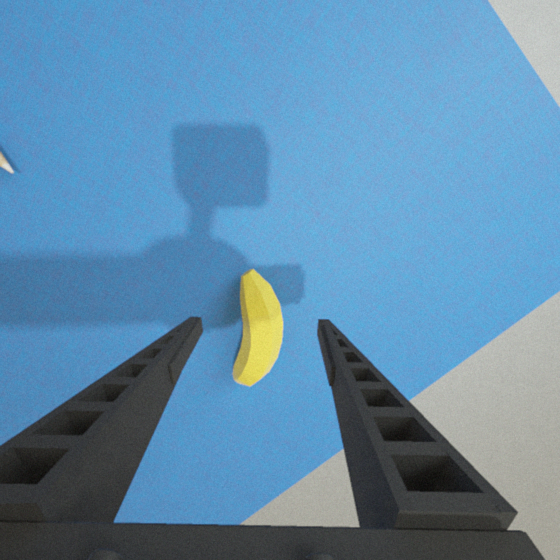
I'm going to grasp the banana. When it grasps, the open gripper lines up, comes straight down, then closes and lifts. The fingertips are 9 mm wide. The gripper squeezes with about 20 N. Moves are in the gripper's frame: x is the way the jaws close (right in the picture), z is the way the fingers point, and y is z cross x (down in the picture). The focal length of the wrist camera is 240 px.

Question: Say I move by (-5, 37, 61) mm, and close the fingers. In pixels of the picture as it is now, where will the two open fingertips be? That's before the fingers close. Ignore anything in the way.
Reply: (224, 323) and (297, 324)

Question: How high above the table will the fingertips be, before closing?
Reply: 5 mm

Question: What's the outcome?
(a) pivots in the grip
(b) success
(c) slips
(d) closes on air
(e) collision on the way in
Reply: b

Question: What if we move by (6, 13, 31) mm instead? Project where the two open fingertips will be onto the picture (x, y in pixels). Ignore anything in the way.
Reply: (228, 316) and (318, 318)

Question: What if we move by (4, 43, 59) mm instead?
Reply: (234, 331) and (308, 333)
